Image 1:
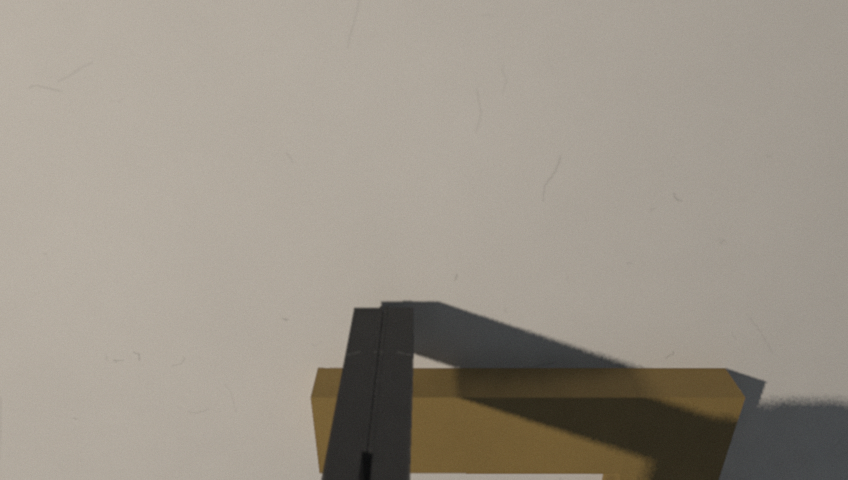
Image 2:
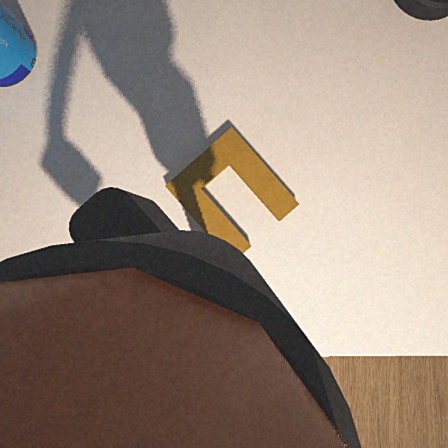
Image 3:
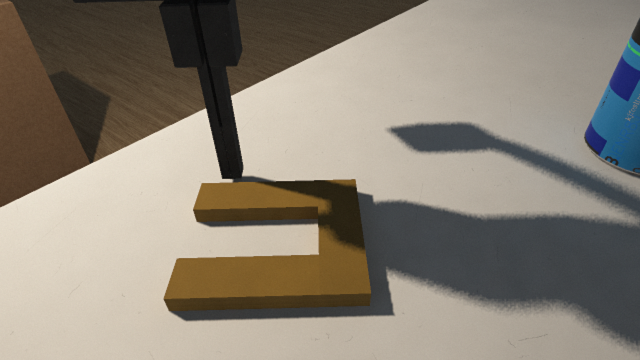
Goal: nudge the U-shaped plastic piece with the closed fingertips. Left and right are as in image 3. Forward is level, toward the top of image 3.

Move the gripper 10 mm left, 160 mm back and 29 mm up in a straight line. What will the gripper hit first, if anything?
The U-shaped plastic piece
